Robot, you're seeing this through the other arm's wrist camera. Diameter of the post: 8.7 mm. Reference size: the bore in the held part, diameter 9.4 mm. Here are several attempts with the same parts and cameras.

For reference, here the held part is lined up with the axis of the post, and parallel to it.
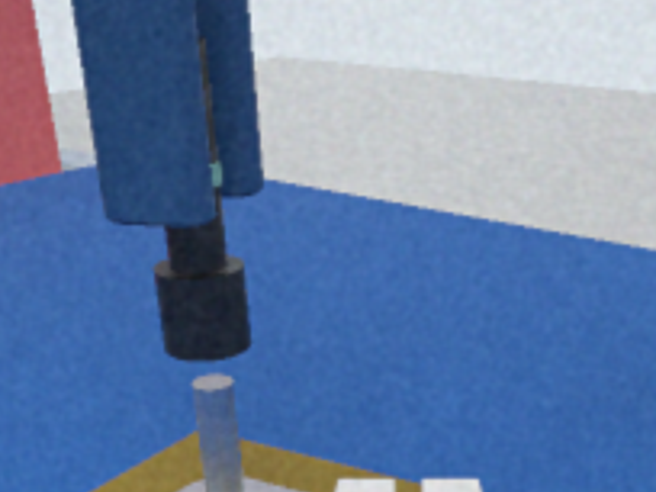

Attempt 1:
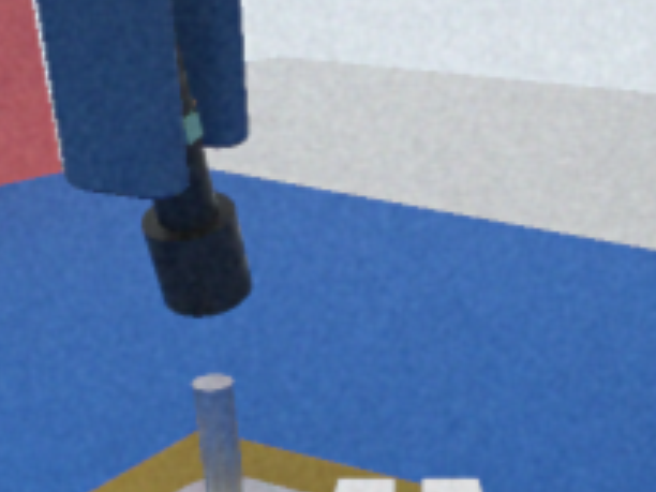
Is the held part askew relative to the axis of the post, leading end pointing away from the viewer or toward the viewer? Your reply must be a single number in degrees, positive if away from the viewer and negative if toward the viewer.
15.5
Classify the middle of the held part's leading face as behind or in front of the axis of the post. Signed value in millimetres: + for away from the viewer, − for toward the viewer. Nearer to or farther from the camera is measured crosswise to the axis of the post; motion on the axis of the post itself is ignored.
-3.6
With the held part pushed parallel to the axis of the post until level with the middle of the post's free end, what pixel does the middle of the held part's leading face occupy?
[219, 388]

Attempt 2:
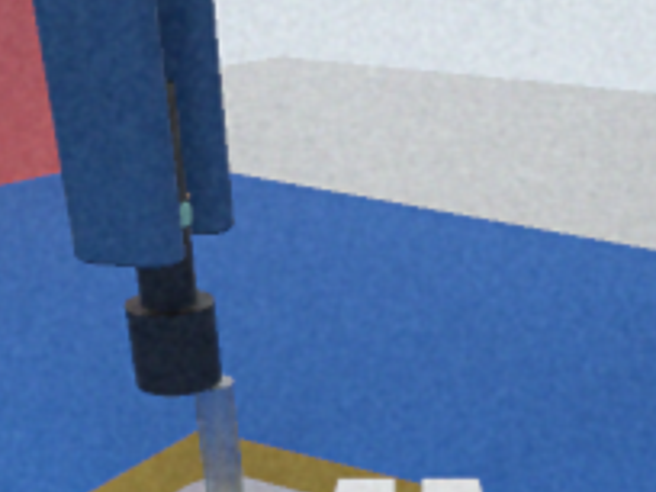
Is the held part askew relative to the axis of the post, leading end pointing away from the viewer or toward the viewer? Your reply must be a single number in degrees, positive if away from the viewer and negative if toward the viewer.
0.2
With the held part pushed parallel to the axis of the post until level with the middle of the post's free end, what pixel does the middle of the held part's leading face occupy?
[179, 384]

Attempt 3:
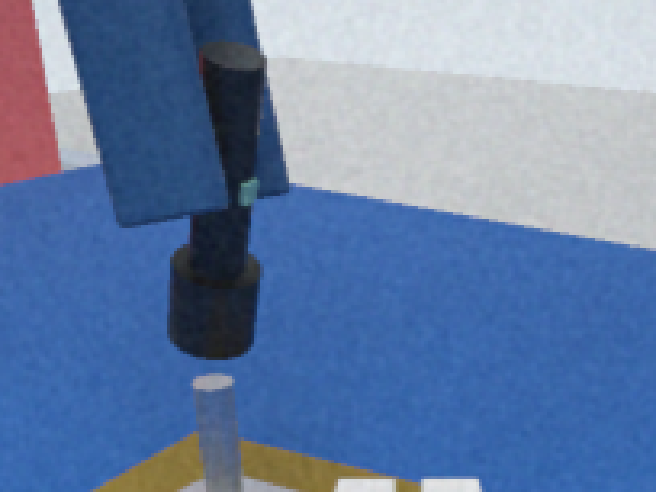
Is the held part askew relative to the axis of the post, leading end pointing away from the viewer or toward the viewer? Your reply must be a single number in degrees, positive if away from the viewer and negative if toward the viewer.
15.2
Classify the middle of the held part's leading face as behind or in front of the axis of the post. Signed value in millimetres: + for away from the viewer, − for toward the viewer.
3.3
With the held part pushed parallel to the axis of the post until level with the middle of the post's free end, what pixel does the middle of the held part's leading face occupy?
[215, 376]
